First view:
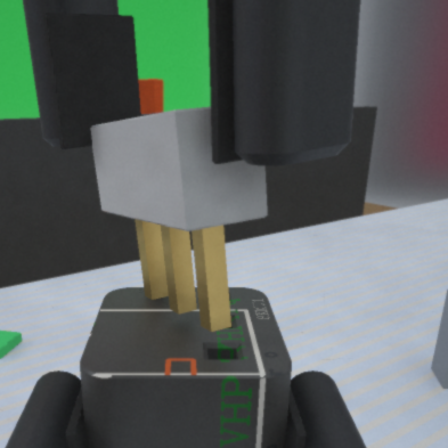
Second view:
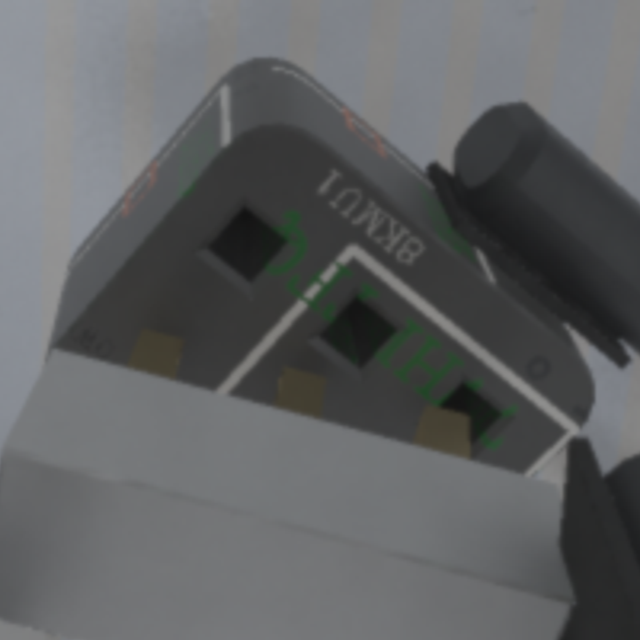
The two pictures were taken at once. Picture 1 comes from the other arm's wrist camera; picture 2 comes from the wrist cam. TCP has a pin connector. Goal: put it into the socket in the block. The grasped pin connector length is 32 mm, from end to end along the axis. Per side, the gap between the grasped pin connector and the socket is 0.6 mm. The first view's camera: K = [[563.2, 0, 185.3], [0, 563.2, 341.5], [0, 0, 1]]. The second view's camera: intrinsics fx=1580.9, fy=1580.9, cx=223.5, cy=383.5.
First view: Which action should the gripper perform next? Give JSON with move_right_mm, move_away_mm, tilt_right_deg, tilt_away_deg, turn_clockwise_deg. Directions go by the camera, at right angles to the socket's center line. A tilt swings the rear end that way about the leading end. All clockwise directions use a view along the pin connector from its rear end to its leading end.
{"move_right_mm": 6.3, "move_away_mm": -0.9, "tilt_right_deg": 6, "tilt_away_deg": -4, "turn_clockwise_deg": 26}
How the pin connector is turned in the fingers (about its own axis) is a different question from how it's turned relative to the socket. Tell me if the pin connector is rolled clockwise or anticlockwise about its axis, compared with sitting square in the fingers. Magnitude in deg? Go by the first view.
clockwise, 14 degrees
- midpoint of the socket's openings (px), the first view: [218, 321]
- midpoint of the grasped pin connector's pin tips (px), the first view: [183, 309]
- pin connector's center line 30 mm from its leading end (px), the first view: [164, 130]
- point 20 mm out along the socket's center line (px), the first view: [221, 208]
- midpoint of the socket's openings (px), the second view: [358, 336]
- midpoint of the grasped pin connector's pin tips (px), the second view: [299, 390]
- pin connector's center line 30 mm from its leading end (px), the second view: [266, 589]
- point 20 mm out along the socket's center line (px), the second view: [383, 443]
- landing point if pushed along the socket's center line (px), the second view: [298, 382]
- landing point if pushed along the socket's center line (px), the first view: [183, 319]
